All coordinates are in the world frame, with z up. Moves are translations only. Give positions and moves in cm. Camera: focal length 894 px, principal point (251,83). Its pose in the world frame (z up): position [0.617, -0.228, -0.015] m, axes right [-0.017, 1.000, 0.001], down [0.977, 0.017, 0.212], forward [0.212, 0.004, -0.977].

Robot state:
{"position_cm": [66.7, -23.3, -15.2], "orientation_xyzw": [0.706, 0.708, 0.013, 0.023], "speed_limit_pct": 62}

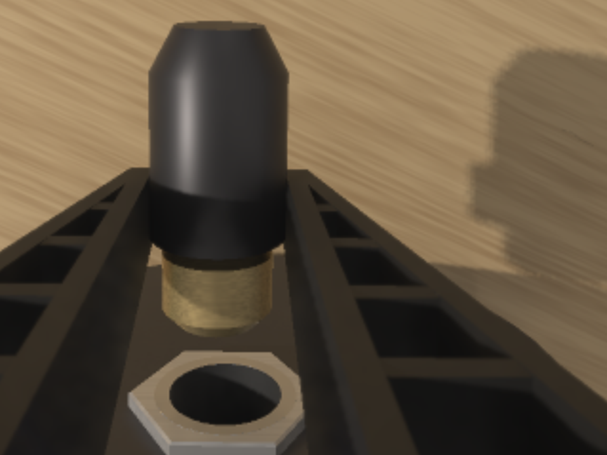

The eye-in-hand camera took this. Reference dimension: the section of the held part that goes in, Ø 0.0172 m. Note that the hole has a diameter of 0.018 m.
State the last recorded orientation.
[0.706, 0.708, 0.013, 0.023]
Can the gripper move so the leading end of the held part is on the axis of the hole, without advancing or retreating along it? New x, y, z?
[66.7, -23.2, -15.1]
